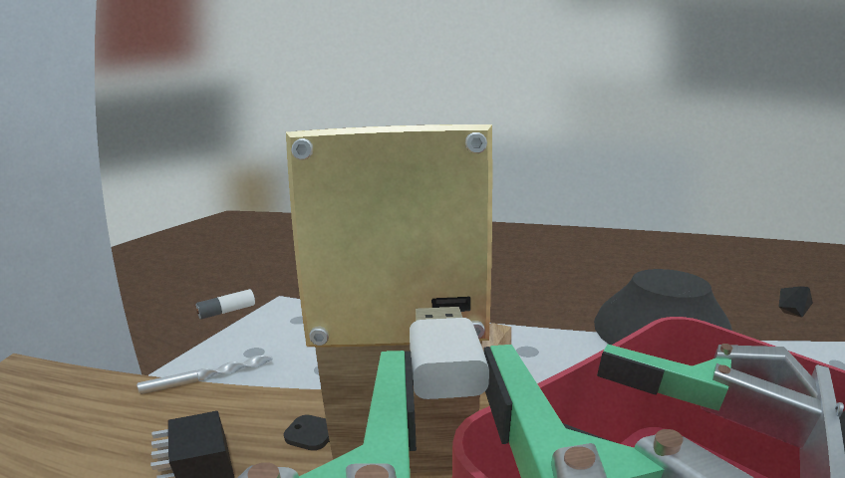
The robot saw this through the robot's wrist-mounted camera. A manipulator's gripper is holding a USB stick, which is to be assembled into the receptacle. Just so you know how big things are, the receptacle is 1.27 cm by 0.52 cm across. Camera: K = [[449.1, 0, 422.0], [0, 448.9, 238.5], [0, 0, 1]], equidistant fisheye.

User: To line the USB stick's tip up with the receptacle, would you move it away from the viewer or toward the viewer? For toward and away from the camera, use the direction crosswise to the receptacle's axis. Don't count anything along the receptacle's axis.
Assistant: Away

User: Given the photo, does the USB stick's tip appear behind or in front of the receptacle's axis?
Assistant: In front

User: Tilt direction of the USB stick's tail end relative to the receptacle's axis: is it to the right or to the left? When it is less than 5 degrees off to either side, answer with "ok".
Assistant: ok

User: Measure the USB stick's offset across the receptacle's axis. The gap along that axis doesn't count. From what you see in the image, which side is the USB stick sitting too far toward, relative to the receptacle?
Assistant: The left

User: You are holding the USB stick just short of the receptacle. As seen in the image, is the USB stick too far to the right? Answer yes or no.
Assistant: No

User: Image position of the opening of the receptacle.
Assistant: [451, 304]

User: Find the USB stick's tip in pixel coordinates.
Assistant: [437, 314]

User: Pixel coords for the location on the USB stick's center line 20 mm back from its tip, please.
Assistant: [444, 349]

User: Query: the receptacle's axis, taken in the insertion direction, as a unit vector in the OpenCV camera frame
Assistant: [-0.05, -0.25, 0.97]

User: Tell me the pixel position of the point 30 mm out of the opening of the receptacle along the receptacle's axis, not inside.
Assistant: [464, 348]

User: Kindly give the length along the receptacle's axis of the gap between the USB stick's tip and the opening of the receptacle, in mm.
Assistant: 20.3

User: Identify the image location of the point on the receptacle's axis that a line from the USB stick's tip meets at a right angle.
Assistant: [459, 332]

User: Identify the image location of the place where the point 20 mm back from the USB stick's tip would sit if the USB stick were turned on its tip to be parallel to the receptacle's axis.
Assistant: [444, 349]

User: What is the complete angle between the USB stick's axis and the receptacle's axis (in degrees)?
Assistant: 0
